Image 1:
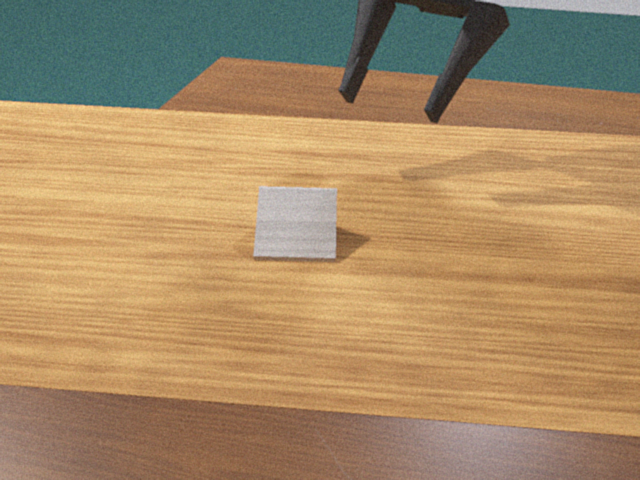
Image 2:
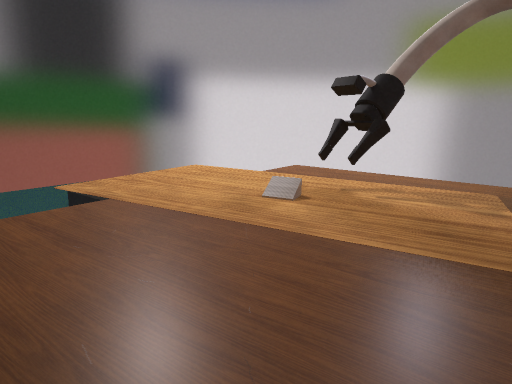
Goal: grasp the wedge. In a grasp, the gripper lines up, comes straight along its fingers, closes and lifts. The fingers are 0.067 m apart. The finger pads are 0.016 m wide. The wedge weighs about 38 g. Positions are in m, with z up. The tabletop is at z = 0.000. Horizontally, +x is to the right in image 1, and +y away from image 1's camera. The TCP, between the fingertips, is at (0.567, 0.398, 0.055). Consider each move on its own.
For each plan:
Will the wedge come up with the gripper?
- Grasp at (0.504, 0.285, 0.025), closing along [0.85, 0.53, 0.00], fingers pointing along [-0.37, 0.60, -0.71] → No.
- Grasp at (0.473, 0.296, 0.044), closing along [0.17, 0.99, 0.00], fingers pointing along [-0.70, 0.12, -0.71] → No.
